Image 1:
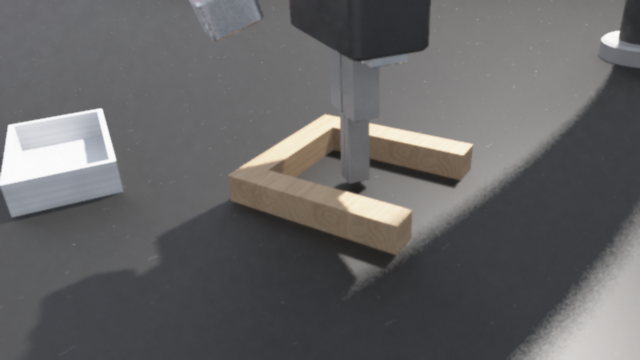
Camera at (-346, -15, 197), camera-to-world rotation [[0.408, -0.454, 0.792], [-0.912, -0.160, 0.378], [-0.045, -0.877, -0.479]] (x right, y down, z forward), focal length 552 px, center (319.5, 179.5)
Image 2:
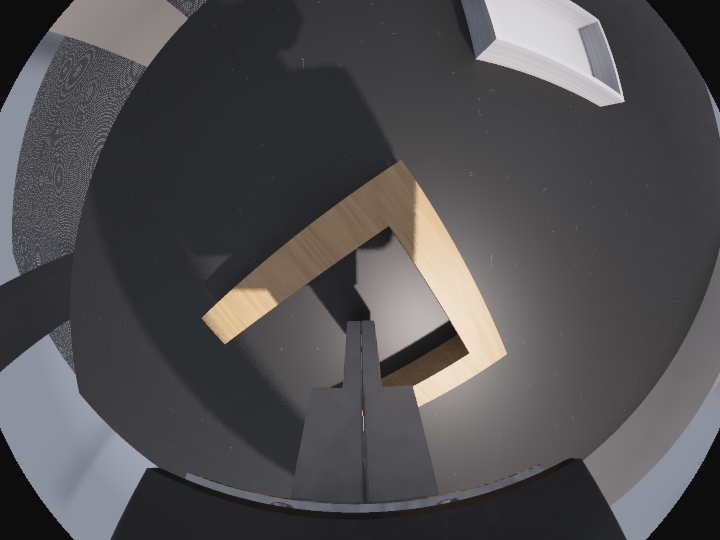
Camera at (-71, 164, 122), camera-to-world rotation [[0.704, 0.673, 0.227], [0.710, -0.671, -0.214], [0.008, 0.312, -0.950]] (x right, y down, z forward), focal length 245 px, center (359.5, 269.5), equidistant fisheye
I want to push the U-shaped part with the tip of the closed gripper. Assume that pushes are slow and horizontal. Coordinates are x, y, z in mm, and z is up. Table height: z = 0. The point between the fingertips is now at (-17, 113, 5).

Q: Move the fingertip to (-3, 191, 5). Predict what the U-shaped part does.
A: It slides along with almost no turn.
